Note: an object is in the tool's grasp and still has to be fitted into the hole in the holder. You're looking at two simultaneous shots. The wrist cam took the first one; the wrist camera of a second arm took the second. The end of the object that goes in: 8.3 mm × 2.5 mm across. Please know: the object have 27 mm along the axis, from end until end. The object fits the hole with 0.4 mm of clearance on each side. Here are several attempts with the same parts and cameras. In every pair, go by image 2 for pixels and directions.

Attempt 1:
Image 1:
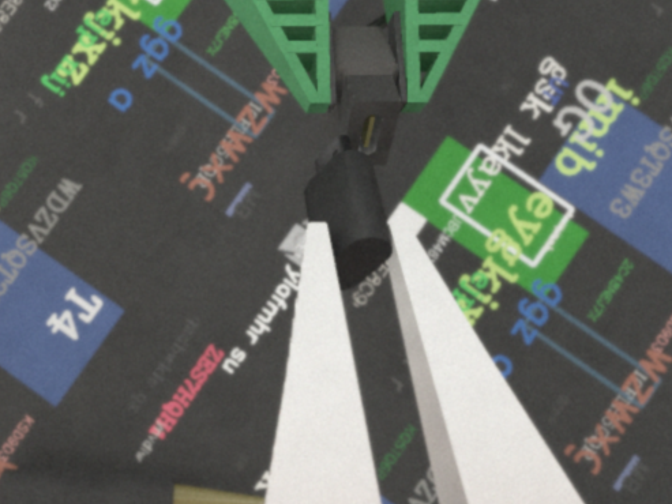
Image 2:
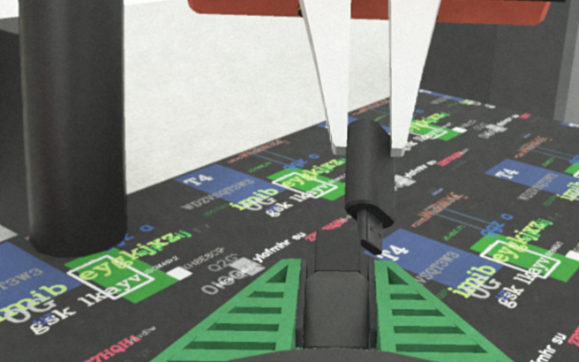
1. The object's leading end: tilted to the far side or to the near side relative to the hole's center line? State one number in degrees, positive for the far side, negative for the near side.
-2
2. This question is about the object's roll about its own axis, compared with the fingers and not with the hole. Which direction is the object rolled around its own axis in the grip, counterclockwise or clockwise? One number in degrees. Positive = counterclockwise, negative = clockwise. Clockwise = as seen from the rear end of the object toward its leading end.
-30
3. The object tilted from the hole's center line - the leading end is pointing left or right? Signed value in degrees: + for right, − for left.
-1
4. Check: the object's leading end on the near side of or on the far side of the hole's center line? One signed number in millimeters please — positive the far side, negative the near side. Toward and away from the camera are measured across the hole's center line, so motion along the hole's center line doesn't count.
+3.3
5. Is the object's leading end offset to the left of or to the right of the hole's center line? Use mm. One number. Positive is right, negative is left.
+6.4

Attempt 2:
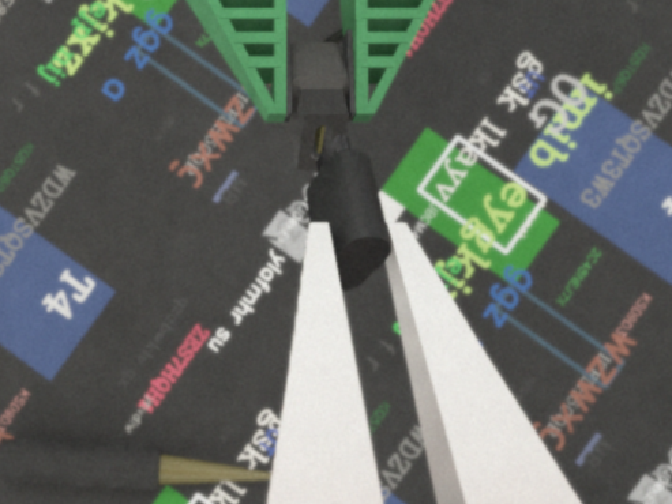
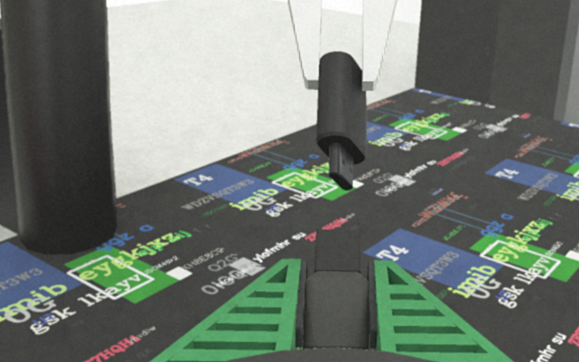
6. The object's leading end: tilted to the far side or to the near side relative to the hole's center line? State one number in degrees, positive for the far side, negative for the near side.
0
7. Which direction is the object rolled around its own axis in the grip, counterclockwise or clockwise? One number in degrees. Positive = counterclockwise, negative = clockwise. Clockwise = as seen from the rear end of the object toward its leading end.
-24
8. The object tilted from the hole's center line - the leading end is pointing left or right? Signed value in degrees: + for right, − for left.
0
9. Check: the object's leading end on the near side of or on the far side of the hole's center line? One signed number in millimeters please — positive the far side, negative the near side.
-6.9
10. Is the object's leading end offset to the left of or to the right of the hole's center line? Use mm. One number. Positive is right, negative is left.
+0.4

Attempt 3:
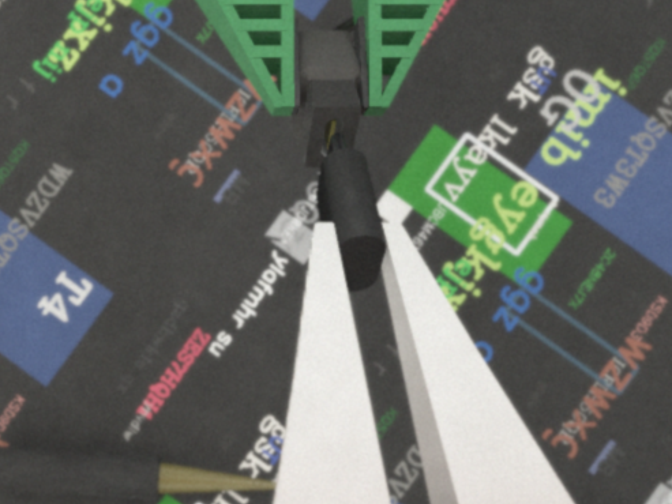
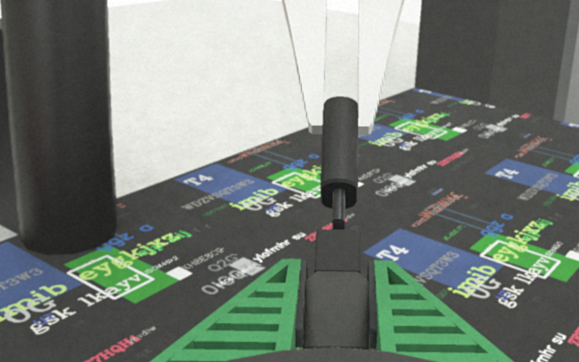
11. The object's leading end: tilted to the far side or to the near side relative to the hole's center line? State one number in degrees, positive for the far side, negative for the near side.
0
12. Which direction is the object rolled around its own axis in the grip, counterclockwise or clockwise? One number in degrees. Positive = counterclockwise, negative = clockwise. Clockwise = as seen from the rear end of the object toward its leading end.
0
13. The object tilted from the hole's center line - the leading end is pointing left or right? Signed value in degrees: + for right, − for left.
0
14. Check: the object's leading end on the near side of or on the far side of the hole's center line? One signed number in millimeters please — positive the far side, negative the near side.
0.0
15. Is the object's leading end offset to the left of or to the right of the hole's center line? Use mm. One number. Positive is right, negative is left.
0.0
